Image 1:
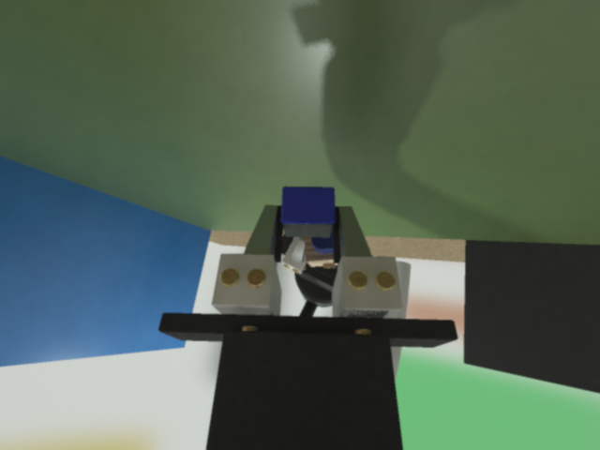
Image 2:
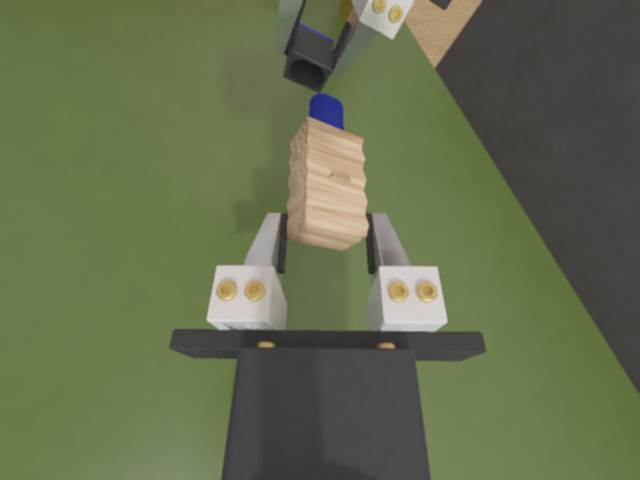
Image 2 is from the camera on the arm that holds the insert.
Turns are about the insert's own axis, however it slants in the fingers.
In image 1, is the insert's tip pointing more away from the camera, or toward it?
Toward

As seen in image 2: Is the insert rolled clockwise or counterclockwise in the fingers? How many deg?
30 degrees clockwise

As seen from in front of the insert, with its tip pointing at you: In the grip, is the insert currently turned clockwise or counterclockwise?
Counterclockwise

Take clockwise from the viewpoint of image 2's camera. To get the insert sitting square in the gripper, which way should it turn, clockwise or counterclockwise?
Counterclockwise
